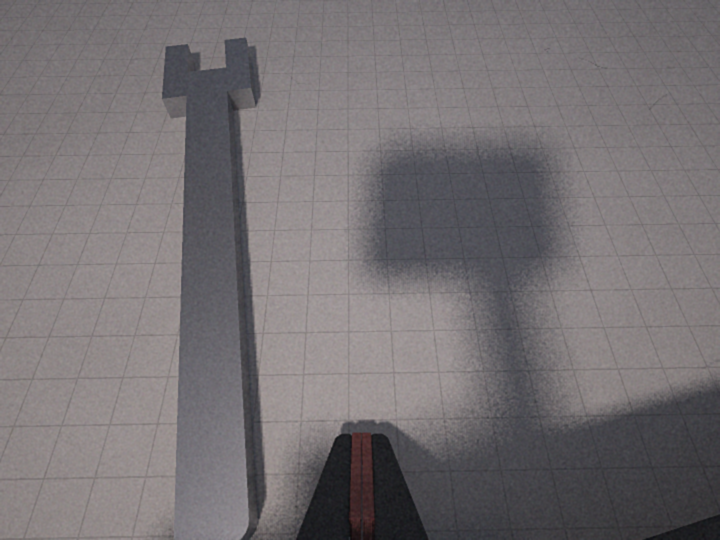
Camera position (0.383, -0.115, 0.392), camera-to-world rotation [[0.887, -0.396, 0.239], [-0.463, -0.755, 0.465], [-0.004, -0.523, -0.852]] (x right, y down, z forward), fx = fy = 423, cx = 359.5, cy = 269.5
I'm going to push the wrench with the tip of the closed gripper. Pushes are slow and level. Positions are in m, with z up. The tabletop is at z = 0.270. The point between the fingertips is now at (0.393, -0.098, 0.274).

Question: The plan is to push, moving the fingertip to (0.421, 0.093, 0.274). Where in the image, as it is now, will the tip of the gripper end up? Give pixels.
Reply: (230, 42)

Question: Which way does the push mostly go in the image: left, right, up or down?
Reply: up

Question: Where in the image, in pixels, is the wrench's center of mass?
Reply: (212, 194)

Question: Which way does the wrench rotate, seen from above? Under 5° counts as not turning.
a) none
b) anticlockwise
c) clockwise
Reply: b

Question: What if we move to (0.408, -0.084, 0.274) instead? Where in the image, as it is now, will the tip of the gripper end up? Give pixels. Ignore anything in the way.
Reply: (388, 368)

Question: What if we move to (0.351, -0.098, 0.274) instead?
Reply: (206, 527)
